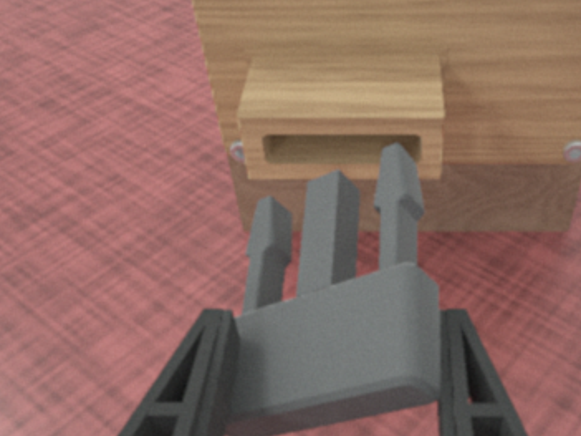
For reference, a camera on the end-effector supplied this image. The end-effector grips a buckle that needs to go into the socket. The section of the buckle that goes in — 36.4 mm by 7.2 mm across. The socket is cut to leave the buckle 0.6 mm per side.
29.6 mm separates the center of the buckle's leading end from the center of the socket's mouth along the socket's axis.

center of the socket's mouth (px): (342, 149)
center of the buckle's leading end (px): (334, 184)
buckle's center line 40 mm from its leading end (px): (320, 375)
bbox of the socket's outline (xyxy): [260, 134, 422, 163]
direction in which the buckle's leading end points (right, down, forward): [0.01, -0.85, 0.52]
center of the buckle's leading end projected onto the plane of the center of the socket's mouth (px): (341, 100)
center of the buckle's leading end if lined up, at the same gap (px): (335, 234)
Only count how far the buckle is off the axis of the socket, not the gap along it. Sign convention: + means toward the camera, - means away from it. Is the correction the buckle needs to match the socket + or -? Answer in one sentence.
The correction is -.
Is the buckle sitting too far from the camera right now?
No
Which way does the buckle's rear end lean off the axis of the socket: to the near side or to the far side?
far side
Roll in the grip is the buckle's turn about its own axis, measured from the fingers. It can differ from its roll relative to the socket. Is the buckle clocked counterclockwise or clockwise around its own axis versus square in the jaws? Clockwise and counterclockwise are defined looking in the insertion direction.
counterclockwise
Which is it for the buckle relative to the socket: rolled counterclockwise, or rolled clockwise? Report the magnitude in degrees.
counterclockwise, 31°
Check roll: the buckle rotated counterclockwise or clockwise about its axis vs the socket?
counterclockwise
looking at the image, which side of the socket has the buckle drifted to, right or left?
left
